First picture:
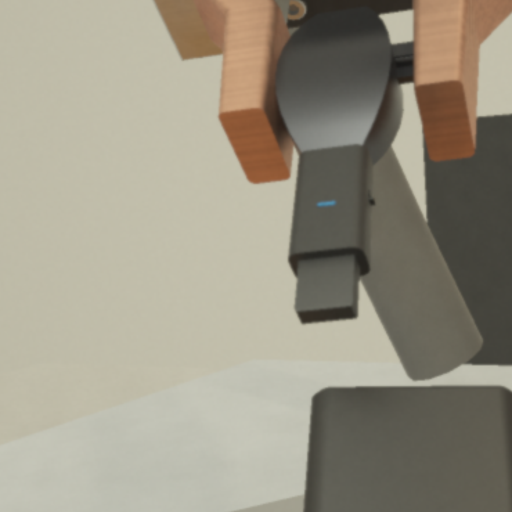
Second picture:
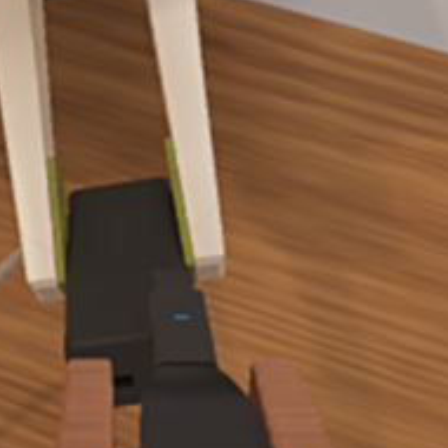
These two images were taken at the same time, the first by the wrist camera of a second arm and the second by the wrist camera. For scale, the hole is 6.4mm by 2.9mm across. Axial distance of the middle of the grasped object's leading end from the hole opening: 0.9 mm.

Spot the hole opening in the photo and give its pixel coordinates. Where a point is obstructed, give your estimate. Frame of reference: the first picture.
(446, 422)
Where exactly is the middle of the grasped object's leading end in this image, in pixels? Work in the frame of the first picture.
(326, 315)
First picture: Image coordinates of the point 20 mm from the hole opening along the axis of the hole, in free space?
(441, 285)
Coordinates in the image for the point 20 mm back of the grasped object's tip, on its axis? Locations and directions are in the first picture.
(335, 171)
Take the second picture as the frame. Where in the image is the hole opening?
(115, 382)
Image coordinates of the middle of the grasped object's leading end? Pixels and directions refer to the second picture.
(171, 275)
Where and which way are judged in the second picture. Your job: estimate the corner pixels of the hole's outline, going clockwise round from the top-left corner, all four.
(96, 378), (132, 374), (135, 386), (99, 390)
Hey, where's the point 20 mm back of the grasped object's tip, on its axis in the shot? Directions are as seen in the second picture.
(186, 368)
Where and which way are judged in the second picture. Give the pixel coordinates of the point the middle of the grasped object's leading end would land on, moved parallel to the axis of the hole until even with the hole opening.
(171, 272)
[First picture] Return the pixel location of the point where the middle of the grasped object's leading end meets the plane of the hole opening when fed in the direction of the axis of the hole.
(325, 322)
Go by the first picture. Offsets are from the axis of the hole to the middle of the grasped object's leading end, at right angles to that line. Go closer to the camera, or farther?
Farther.
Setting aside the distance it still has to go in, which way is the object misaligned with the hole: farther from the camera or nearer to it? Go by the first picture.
Nearer
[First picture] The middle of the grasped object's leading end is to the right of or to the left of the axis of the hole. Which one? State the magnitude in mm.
13.5 mm left
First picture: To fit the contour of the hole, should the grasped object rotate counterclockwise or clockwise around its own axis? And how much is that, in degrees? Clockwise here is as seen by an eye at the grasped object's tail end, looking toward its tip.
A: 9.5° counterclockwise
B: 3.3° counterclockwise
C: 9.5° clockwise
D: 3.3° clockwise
A
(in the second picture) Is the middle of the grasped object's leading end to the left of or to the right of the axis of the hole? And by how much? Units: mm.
11.1 mm right
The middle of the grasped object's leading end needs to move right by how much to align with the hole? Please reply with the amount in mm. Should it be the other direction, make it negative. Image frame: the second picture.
-11.1
